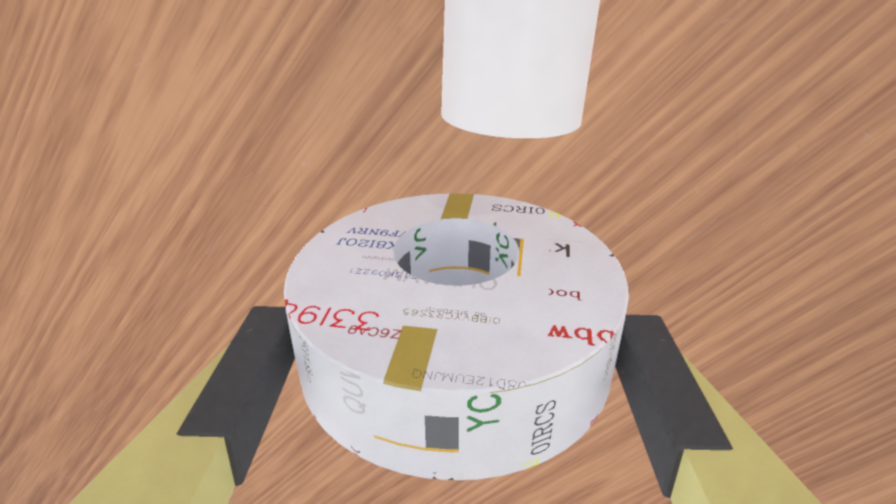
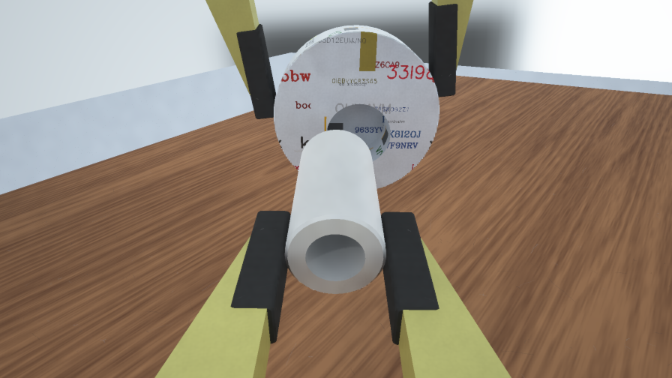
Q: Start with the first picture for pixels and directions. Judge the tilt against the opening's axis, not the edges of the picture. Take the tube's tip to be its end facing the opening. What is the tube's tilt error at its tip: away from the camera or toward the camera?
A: The tip is off by 3.3° toward the camera.
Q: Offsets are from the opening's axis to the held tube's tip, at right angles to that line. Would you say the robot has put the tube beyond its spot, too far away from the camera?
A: No
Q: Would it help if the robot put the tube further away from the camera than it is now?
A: Yes
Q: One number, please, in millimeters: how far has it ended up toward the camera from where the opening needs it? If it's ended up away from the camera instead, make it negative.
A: +1 mm
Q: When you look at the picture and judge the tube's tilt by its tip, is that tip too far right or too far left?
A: The tip is too far left.
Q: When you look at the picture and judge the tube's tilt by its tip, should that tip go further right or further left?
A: The tip should go further right.
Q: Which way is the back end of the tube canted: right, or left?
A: It's canted right.
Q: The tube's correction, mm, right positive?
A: -10 mm
